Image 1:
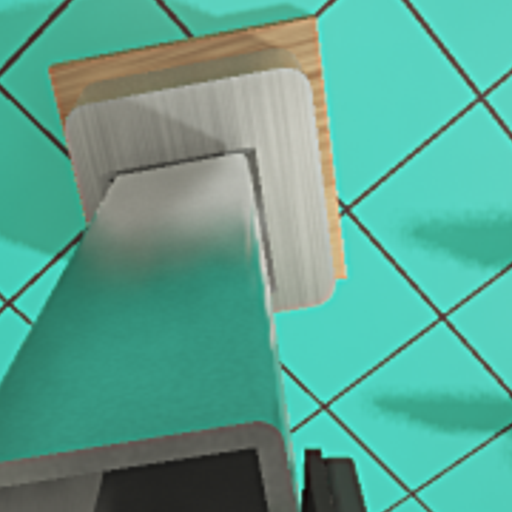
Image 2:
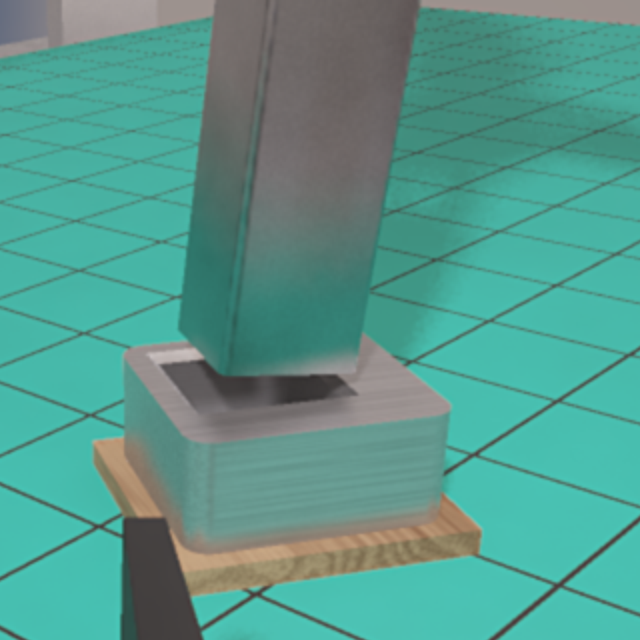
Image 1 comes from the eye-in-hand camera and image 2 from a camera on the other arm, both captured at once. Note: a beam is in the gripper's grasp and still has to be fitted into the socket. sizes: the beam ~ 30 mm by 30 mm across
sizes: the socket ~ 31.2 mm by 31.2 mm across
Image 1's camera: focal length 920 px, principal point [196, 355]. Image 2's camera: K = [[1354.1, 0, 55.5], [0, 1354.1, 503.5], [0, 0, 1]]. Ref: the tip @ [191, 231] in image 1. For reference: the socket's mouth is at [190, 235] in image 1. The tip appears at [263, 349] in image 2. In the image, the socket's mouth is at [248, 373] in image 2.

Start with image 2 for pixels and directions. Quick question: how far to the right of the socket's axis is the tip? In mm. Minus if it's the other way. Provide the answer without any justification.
+2.9
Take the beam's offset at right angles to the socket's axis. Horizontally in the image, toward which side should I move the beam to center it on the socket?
The left.
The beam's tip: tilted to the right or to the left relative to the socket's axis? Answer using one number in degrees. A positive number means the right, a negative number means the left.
-5
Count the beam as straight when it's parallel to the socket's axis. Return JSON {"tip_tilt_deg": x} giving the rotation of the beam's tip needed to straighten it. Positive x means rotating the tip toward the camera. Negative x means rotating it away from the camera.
{"tip_tilt_deg": -2}
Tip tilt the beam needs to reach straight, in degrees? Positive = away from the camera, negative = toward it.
+2°
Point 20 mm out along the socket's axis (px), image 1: [189, 268]
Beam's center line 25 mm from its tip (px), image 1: [187, 262]
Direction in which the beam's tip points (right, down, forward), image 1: [0.03, -0.38, 0.93]
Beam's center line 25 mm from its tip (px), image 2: [280, 232]
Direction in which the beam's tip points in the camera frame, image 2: [-0.07, 0.90, 0.44]
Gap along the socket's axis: 5.5 mm
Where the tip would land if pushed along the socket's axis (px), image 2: [262, 373]
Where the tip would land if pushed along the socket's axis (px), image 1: [191, 222]
